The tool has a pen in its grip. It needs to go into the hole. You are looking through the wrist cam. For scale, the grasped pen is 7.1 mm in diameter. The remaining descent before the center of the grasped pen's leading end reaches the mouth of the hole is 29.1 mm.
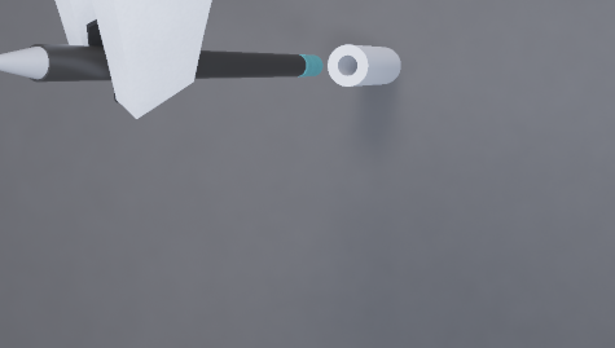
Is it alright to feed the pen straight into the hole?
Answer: Yes. It's lined up and straight, so slide it straight in.
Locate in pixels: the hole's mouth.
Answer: (347, 65)
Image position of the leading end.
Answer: (314, 65)
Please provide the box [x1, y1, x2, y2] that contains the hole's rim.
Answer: [337, 55, 357, 76]
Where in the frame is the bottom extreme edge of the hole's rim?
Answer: (347, 76)
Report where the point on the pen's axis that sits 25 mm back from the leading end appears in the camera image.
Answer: (278, 65)
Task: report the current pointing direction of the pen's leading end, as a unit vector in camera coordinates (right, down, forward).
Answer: [0.60, 0.00, 0.80]
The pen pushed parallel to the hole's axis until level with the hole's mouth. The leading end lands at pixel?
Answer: (347, 65)
